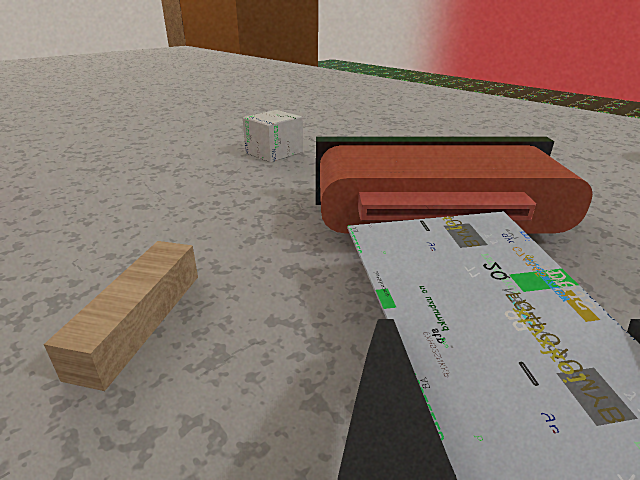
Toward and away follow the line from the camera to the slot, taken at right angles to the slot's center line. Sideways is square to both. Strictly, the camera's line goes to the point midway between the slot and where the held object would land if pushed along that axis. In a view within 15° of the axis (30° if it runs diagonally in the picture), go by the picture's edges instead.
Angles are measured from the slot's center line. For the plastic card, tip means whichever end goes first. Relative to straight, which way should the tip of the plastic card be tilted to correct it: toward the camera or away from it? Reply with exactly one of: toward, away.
away
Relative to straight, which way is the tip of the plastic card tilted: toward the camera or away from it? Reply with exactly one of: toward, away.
toward
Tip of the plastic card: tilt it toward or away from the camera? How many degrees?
Away, 10°
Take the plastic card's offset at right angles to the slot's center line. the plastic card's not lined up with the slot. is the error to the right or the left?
to the left
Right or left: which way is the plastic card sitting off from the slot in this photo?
left
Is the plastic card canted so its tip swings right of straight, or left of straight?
Left
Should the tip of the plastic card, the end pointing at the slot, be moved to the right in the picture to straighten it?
Yes
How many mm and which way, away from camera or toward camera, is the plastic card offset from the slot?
6 mm toward the camera.
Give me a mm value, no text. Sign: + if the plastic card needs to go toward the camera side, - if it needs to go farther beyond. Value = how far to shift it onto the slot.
-6
